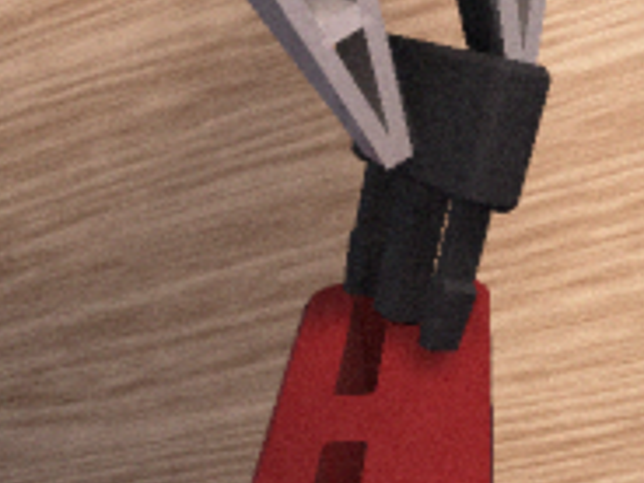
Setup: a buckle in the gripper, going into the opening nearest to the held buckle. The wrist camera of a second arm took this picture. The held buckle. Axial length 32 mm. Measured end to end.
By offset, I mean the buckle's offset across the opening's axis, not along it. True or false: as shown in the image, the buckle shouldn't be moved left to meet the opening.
False

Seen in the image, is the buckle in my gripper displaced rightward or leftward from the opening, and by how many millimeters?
Rightward, 4 mm

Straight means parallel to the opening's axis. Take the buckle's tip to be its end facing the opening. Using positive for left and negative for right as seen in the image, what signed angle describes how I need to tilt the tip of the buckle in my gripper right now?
-18.1°

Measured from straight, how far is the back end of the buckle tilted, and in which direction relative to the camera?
11.0°, away from the camera

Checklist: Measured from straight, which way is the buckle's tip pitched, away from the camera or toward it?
The tip is pitched 11.0° toward the camera.
